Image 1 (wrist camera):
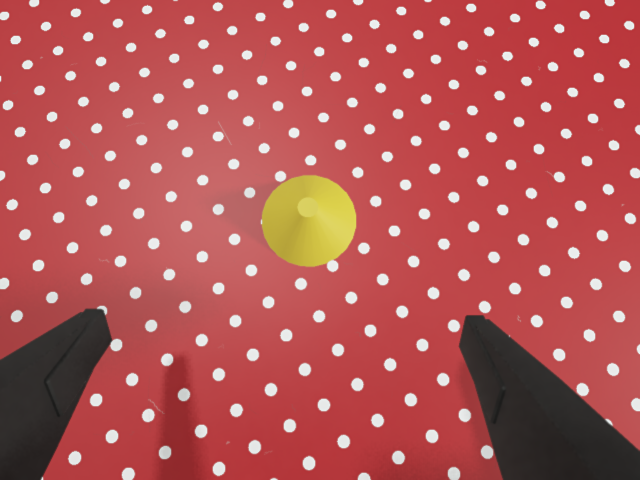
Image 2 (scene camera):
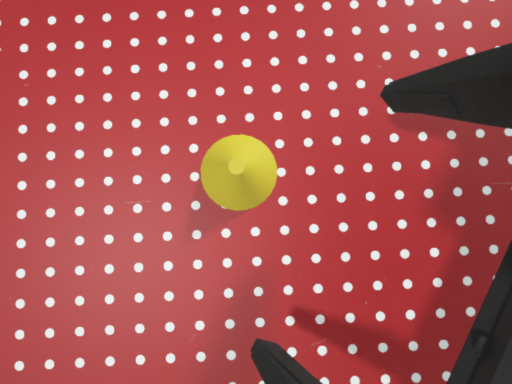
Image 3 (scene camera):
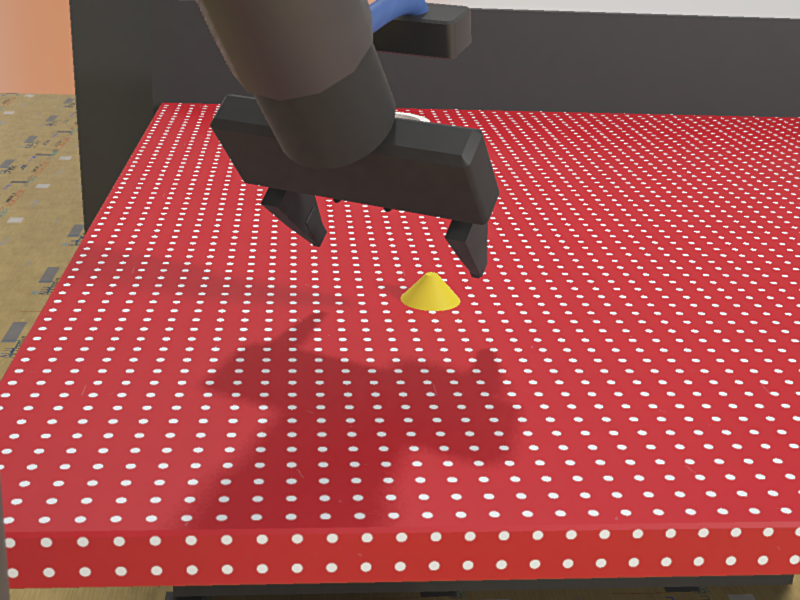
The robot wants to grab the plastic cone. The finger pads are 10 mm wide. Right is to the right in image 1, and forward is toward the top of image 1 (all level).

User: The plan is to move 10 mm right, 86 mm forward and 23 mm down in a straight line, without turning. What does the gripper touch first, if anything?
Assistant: Nothing
